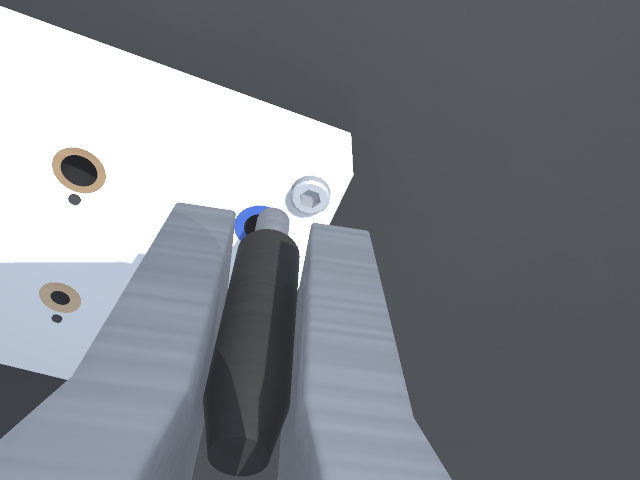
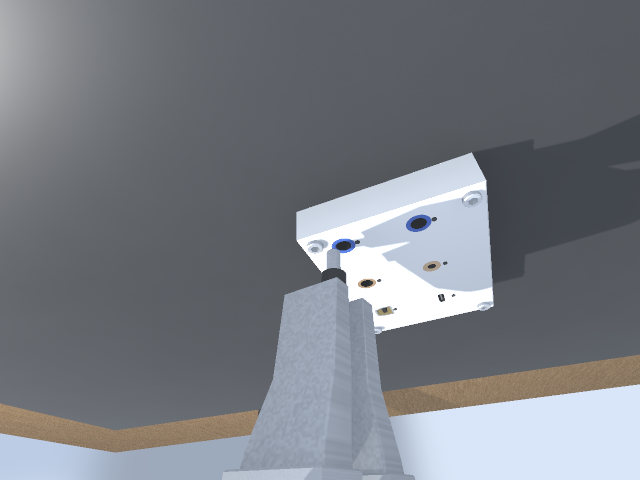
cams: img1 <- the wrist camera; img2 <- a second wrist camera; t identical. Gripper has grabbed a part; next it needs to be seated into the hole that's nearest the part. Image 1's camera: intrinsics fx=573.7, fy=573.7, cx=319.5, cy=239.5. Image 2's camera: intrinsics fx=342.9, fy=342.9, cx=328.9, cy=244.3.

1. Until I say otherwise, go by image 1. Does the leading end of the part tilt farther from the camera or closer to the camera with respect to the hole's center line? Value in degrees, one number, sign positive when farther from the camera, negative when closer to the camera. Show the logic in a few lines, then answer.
If it were straight, the part would be seen about 35° from end-on
It's seen about 31° from end-on
Its tail end leans 35 - 31 = 4° closer to the camera, so its leading end points farther from the camera
=> +4
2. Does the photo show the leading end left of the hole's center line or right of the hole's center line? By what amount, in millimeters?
Right, 1.8 mm
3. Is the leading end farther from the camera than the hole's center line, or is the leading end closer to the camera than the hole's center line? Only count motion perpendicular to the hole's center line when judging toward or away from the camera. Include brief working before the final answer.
Image 1: leading end at (273, 219), hole at (261, 228)
Image 2: leading end at (333, 251), hole at (343, 245)
Let g be the gap along the axis, d the offset away from image 1's camera, and s the offset to the right in image 1
s ≈ 1.8 mm
In image 1 it looks -1.9 mm out along the axis: 0.59 g + 0.81 d - 0.01 s = -1.9
In image 2 it looks 1.7 mm out along the axis: 0.79 g - 0.28 d - 0.55 s = 1.7
Solving: g = 2.1 mm, d = -3.8 mm
=> Closer
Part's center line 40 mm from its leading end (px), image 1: (246, 402)
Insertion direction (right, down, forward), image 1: [0.02, -0.60, 0.80]
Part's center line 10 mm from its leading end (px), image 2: (333, 272)
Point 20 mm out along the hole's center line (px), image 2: (348, 288)
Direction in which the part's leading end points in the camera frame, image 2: [0.00, -0.80, 0.59]
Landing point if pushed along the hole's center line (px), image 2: (333, 247)
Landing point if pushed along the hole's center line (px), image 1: (274, 212)
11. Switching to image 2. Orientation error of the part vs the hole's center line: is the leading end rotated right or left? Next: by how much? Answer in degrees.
Right, 4 degrees
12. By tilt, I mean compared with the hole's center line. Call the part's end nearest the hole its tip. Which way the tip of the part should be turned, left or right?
It should be turned to the left.
